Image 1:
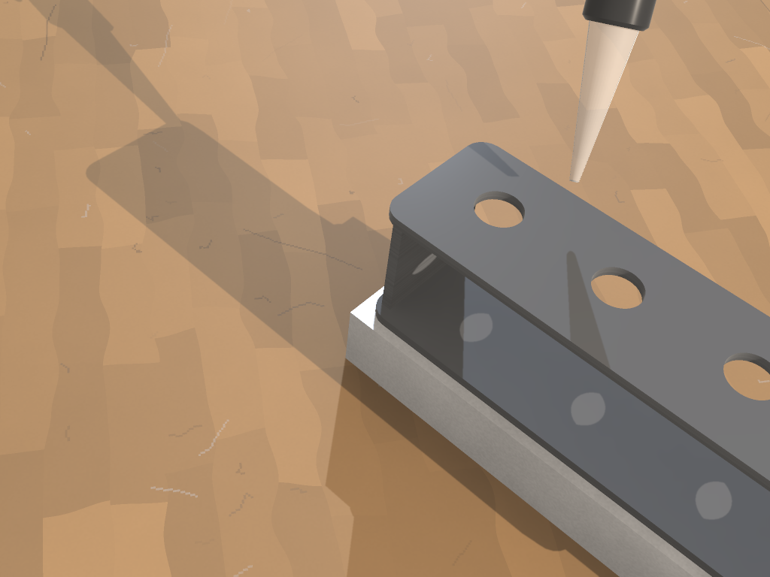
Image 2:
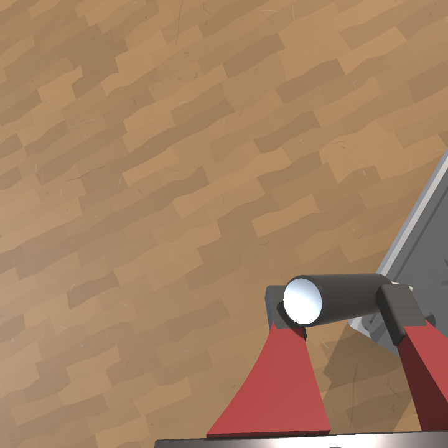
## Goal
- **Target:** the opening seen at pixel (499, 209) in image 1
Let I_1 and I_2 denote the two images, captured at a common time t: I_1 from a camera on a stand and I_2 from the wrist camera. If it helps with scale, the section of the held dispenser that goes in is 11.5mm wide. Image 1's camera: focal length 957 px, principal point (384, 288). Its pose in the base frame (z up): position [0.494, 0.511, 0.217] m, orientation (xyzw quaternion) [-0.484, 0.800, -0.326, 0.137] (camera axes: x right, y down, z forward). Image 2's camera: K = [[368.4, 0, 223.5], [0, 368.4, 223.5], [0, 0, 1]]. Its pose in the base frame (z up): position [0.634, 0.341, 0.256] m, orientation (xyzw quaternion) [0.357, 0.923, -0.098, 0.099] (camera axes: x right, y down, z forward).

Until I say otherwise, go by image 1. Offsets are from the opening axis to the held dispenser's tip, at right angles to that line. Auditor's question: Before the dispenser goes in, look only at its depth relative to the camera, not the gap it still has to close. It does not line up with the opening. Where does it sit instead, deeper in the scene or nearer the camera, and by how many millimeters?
Deeper in the scene, 7.7 mm
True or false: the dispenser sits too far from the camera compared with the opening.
True
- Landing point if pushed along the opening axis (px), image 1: (566, 205)
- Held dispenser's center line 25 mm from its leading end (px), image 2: (388, 291)
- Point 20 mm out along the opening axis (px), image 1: (515, 145)
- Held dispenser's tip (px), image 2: (410, 288)
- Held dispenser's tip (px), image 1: (574, 181)
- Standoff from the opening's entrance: 8.1 mm
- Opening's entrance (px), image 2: (422, 322)
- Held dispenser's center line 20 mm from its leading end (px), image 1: (595, 97)
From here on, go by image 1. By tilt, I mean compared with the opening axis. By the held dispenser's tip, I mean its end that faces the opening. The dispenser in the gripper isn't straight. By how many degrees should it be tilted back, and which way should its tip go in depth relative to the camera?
31°, tip away from the camera
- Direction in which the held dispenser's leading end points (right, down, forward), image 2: [0.71, 0.08, 0.70]
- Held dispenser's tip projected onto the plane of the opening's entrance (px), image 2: (406, 288)
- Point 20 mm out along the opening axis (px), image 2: (435, 328)
